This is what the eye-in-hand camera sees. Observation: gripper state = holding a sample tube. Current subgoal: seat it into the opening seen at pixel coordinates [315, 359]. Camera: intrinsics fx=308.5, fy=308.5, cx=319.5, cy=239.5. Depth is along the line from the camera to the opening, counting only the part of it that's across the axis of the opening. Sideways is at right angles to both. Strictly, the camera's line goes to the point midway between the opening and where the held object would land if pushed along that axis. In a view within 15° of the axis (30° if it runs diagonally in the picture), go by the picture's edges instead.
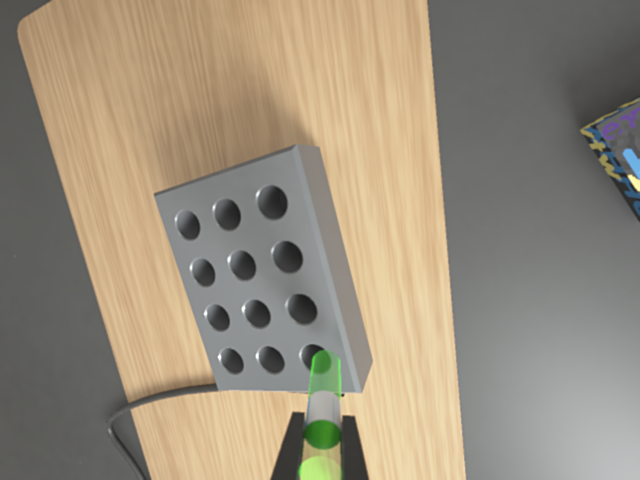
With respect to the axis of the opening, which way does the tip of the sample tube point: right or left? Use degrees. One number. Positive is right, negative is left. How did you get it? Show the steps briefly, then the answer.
Tip at [326, 360]
30 mm back along its center line: [323, 421]
If it were straight, that would be at [294, 415]
The difference has a component of 28.1 px right
At about 3.29 px/mm, that's 28.1 / 3.29 = 8.5 mm
Its rear end leans asin(8.5 / 30) = 16° that way, so its tip points left
So: -16
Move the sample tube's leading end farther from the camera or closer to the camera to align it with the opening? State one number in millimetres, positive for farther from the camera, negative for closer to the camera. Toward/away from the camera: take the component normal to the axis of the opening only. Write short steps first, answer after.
Tip at [326, 360], opening at [315, 359]
Gap along the axis ≈ 10.2 mm
Pushed straight in, it lands at [334, 347]
Its miss has a component of 20.6 px closer to the camera
Scale that way ≈ 1.83 px/mm
Offset = 20.6 / 1.83 = 11.3 mm
So: 11.3
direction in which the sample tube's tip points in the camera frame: [0.05, -0.26, 0.96]
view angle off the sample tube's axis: 36 degrees
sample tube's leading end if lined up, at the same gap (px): [306, 373]
